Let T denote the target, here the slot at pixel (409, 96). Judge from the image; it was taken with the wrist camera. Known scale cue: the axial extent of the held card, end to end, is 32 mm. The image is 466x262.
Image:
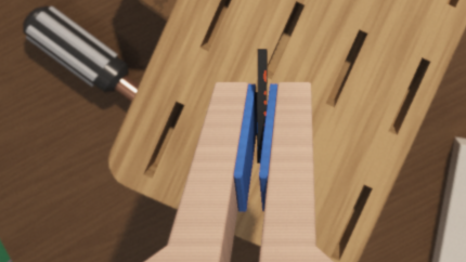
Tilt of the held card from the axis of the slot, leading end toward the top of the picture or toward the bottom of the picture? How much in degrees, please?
down, 9°
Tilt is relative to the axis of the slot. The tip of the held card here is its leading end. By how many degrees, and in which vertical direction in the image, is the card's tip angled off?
9° down
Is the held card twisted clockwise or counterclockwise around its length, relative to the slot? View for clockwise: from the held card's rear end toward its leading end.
counterclockwise
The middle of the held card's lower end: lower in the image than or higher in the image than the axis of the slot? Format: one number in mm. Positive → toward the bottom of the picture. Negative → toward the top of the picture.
-5.3
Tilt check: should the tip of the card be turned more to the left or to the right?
right
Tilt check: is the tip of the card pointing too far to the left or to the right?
left
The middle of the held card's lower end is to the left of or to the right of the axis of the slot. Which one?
left
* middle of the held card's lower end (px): (263, 97)
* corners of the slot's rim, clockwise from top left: (421, 57), (431, 61), (397, 135), (388, 131)
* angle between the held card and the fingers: 41°
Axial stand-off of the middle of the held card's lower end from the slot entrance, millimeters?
Unclear from nearly end-on: roughly 19 to 40 mm. A look from the side would settle it.
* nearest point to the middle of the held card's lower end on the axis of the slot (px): (422, 117)
